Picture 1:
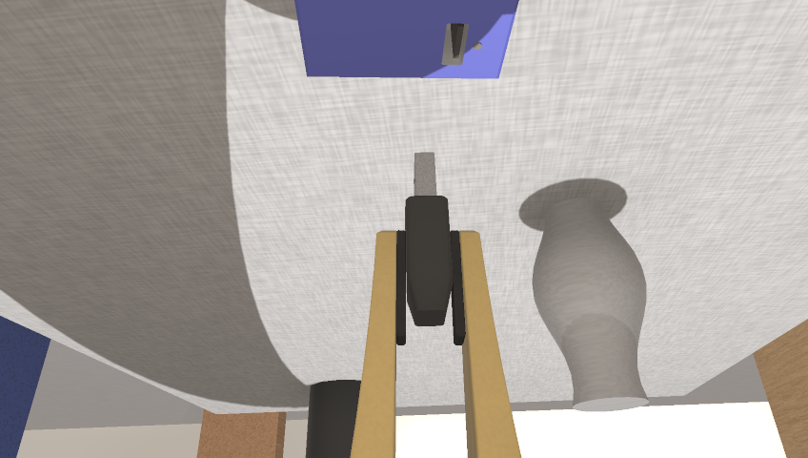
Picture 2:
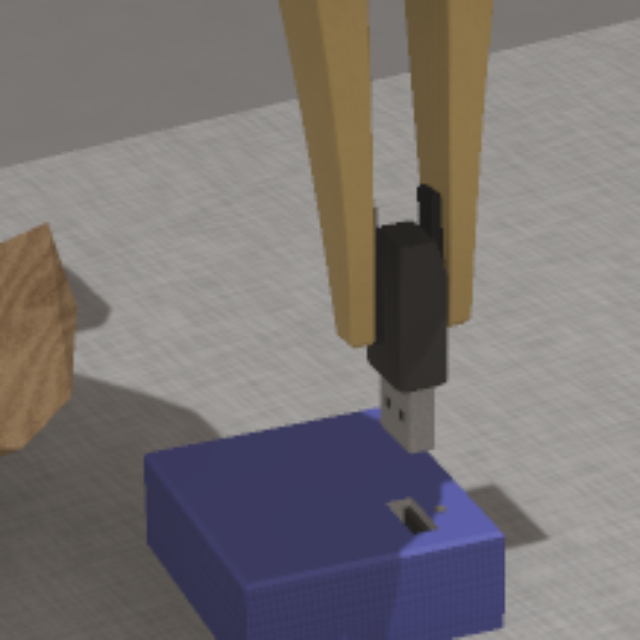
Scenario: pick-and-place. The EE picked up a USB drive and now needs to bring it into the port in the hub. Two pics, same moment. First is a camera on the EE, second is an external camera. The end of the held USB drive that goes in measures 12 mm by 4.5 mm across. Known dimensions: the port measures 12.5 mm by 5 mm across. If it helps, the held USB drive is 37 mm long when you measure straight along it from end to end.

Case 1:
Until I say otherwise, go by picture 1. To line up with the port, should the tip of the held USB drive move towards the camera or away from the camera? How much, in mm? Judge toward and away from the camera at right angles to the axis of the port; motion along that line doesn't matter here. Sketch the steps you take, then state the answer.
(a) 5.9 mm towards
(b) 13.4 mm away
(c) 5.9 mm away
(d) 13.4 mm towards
Picture 1: tip at (423, 167), port at (454, 45)
Picture 2: tip at (407, 437), port at (412, 515)
Let g be the gap along the axis, d the offset away from picture 1's camera, and s the offset to the right in picture 1
s ≈ -9.0 mm
In picture 1 it looks 26.1 mm out along the axis: 0.69 g + 0.72 d + 0.03 s = 26.1
In picture 2 it looks 13.2 mm out along the axis: 0.87 g - 0.42 d + 0.25 s = 13.2
Solving: g = 24.2 mm, d = 13.4 mm
Answer: d
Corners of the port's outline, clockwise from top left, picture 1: (446, 23), (469, 23), (462, 65), (441, 64)
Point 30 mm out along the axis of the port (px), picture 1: (463, 150)
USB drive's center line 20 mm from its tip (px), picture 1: (426, 243)
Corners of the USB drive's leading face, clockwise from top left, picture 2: (379, 424), (404, 419), (434, 449), (410, 455)
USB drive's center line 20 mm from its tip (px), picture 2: (407, 329)
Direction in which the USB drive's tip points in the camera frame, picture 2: [0.04, 0.85, 0.53]
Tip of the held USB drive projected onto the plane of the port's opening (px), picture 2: (407, 561)
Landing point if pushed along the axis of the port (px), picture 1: (420, 88)
